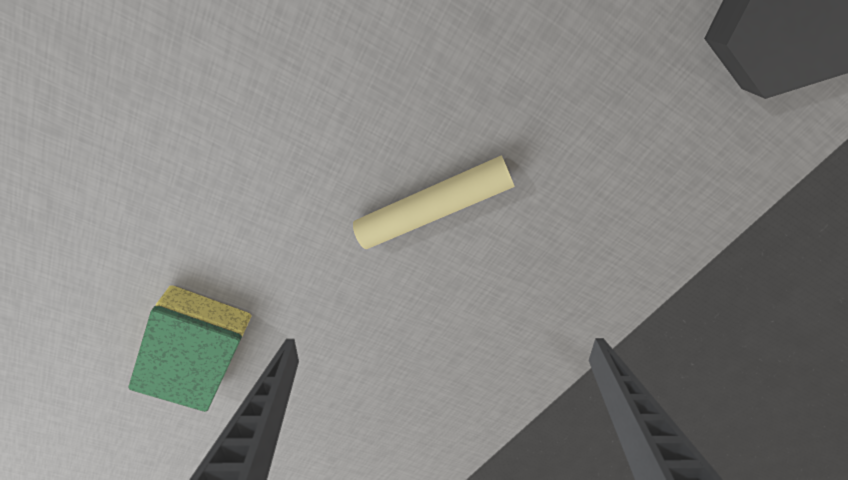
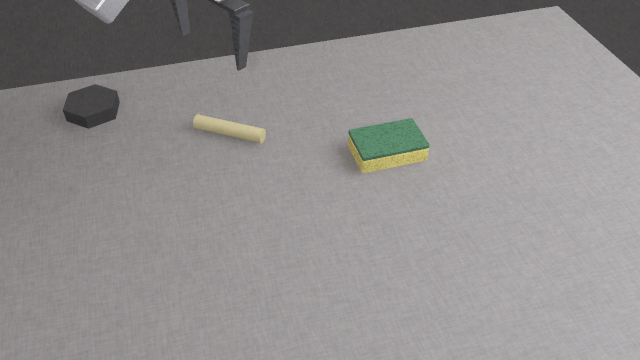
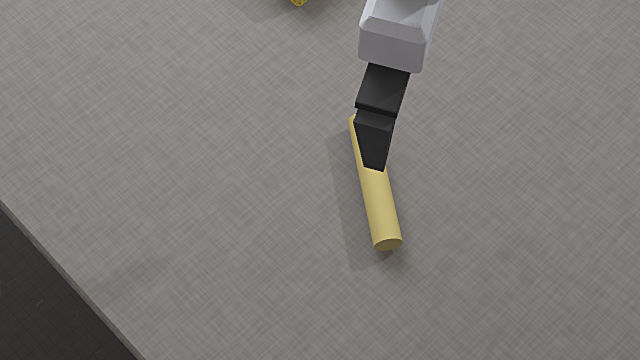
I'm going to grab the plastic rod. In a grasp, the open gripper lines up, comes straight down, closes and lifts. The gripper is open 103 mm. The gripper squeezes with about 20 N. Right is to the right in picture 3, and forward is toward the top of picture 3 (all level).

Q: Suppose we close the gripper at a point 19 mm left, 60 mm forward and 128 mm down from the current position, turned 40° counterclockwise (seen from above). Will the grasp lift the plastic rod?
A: No.
